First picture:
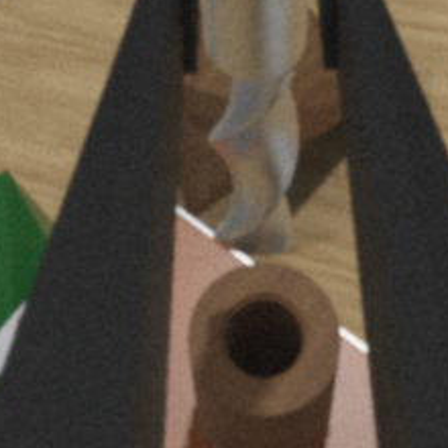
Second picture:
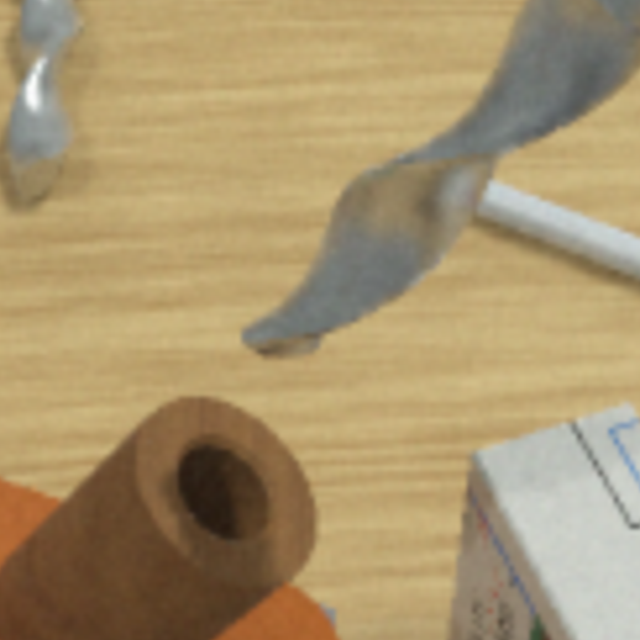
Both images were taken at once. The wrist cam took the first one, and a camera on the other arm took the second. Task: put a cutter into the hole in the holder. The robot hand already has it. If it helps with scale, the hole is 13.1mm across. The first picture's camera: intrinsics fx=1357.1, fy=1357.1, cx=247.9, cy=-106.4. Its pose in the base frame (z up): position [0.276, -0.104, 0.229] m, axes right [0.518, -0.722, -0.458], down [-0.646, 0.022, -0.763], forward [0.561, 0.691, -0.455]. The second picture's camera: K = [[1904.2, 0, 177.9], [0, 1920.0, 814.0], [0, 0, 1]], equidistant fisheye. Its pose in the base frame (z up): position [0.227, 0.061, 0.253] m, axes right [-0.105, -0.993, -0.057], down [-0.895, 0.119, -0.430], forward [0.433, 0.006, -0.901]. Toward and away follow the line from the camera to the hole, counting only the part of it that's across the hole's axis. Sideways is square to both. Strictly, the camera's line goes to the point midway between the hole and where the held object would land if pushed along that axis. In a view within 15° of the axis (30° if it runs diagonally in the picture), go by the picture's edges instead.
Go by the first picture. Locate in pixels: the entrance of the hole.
(264, 336)
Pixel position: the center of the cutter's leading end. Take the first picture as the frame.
(252, 238)
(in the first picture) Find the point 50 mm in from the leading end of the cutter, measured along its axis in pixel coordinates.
(254, 73)
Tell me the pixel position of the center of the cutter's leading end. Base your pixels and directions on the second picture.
(282, 336)
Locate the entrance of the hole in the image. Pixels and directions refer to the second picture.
(229, 489)
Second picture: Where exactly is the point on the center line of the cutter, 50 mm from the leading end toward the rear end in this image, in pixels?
(571, 45)
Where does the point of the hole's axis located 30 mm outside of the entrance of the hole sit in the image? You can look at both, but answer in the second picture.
(380, 356)
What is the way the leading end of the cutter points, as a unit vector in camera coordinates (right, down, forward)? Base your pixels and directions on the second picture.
[-0.51, 0.39, 0.77]
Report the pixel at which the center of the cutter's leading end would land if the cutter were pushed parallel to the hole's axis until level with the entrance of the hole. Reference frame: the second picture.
(181, 432)
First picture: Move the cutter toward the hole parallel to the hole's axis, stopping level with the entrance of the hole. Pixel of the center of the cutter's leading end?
(252, 286)
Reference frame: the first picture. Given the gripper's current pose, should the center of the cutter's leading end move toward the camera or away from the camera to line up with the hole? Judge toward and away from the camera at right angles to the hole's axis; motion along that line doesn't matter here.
toward
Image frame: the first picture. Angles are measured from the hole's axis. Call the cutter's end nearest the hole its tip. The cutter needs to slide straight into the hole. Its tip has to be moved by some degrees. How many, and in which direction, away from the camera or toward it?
2 degrees, away from the camera.
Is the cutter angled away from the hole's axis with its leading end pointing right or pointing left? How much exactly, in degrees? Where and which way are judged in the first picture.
left, 1°
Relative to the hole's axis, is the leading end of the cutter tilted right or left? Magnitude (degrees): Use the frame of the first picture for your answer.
left, 1°
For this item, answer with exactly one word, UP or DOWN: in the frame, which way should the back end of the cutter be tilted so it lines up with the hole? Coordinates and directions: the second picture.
DOWN
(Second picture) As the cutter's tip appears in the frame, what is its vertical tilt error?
Tip tilted down
